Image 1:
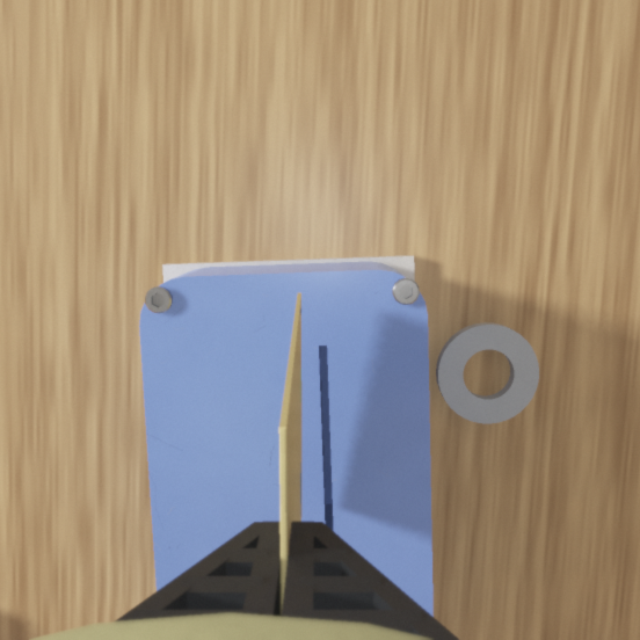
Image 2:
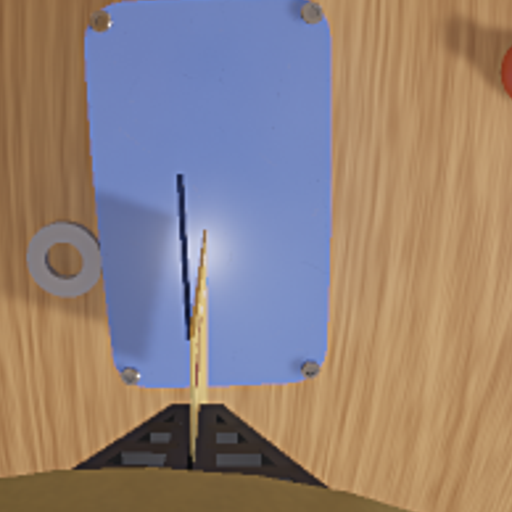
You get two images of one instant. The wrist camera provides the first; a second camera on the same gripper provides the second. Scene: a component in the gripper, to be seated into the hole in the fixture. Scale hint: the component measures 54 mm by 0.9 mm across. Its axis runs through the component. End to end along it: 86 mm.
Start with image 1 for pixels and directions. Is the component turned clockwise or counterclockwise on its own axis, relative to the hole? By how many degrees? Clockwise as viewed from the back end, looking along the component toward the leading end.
2 degrees clockwise
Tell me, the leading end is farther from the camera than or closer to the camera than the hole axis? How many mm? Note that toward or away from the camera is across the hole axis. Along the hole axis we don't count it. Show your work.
Image 1: leading end at (300, 401), hole at (326, 451)
Image 2: leading end at (205, 314), hole at (184, 261)
Let g be the gap along the axis, d the offset away from image 1's camera, and s the offset to the right in image 1
s ≈ -7.3 mm
In image 1 it looks -12.1 mm out along the axis: 0.31 g + 0.95 d + 0.06 s = -12.1
In image 2 it looks 15.5 mm out along the axis: 0.34 g - 0.94 d + 0.1 s = 15.5
Solving: g = 7.3 mm, d = -14.6 mm
Final answer: 14.6 mm closer
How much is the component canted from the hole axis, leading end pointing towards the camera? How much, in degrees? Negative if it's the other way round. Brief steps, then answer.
If it were straight, the component would be seen about 14° from end-on
It's seen about 20° from end-on
Its back end leans 20 - 14 = 6° farther from the camera, so its leading end points closer to the camera
Final answer: 6
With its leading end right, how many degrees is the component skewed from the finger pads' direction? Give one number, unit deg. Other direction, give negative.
0
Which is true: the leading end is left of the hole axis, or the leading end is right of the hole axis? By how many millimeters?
7.3 mm left
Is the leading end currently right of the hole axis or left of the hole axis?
left
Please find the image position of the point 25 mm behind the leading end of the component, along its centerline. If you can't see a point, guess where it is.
(297, 441)
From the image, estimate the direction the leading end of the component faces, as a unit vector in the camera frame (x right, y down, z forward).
[0.00, -0.21, 0.98]
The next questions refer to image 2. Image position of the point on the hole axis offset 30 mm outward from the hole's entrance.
(179, 299)
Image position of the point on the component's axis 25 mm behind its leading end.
(203, 345)
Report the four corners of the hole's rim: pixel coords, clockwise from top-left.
(176, 175), (183, 175), (192, 339), (186, 339)
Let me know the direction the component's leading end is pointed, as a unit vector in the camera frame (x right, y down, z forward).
[0.00, -0.21, 0.98]
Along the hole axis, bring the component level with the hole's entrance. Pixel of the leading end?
(206, 305)
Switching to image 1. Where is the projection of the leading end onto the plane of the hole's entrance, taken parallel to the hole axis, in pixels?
(300, 394)
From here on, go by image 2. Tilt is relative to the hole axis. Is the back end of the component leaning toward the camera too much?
Yes
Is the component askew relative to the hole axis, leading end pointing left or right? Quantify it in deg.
1 degree right
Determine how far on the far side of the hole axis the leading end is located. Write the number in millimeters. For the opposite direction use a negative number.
14.3
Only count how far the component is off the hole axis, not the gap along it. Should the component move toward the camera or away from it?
toward
